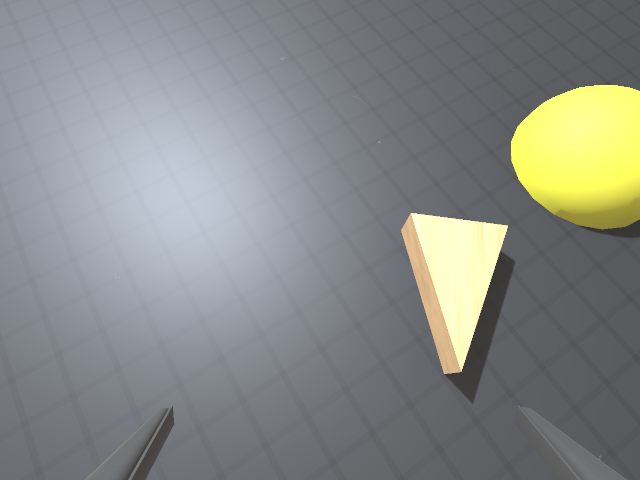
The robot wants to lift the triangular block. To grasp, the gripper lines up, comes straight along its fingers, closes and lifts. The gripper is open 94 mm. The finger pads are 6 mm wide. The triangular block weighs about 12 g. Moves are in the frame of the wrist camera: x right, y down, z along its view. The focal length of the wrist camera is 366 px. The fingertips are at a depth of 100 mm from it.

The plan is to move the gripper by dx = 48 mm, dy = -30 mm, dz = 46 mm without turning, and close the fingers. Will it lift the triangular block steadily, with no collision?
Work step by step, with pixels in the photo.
Open fingertips: [340, 284] and [573, 286]
Their height above the table: 10 mm
Way in: clear.
The fingers overlap it by 11 mm from their tips.
Width at the pads: 23 mm
Once gripped, the pads press on it about 20° from head-on.
Weight: about 12 g
Center of mass: [451, 271]
The pads can hold that.
Answer: Yes
